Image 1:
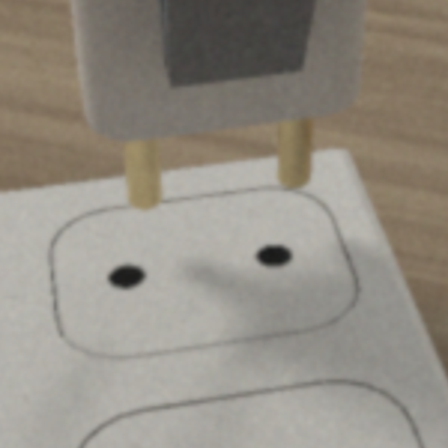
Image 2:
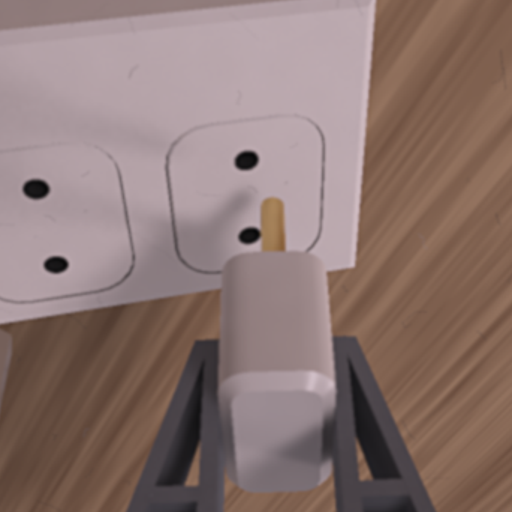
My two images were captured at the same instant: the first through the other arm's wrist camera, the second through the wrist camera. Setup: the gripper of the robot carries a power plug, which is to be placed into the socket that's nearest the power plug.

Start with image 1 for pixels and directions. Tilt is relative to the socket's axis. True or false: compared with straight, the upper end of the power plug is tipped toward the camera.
True
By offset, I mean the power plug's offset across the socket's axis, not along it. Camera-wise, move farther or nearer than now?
Nearer
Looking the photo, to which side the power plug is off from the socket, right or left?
Right
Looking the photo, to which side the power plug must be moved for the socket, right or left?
Left
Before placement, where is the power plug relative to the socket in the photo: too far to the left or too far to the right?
It's too far to the right.
